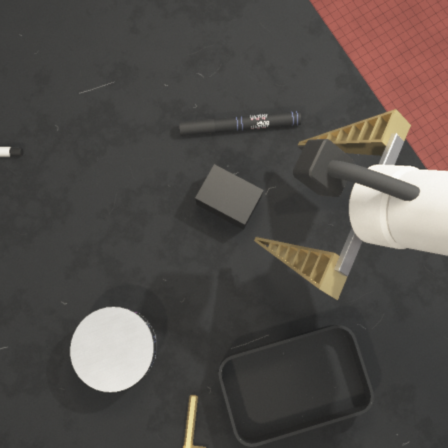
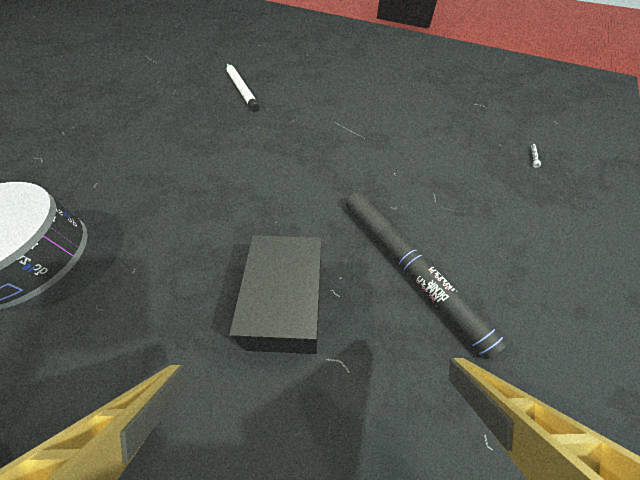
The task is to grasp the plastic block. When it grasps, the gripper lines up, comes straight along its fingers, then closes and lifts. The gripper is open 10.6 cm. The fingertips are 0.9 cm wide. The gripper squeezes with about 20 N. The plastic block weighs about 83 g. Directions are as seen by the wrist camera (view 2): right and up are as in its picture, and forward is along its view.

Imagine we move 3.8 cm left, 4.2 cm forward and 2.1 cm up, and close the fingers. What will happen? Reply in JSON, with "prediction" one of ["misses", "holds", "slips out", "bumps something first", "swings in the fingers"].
{"prediction": "holds"}

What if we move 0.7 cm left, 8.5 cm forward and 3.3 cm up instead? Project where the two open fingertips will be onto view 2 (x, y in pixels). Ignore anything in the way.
(236, 268) and (382, 265)

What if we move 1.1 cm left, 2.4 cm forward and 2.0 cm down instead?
(187, 391) and (402, 385)

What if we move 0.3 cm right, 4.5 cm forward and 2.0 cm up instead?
(231, 298) and (415, 295)

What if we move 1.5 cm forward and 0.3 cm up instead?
(202, 350) and (432, 345)

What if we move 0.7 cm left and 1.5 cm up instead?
(167, 337) and (431, 331)

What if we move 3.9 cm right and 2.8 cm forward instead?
(289, 346) and (496, 341)
